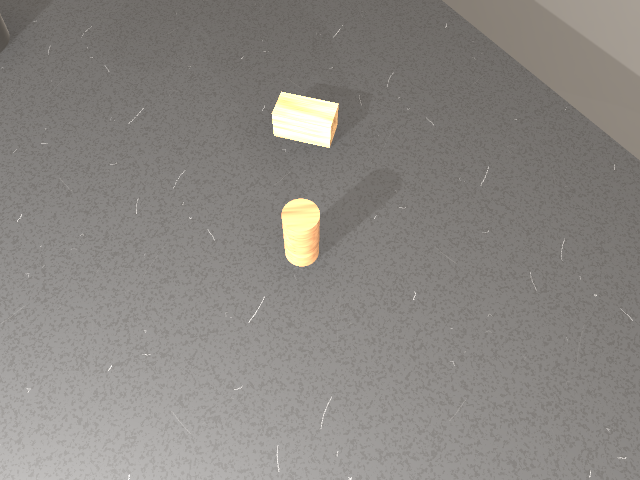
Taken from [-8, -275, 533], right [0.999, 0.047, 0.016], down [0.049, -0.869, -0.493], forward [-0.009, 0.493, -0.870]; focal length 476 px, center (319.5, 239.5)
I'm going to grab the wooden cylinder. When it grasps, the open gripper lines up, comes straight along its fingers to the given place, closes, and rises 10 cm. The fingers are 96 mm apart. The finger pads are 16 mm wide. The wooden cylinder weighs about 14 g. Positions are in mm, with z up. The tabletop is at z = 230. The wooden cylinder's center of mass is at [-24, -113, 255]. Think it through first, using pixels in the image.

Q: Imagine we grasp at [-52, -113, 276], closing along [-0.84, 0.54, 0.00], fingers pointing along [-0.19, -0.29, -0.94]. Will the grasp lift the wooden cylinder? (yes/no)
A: Open fingertips: [201, 178] and [318, 253]
Their height above the table: 46 mm
Way in: clear.
The fingers overlap it by 6 mm from their tips.
They only catch its edge, so the first finger pushes it aside.
Answer: no
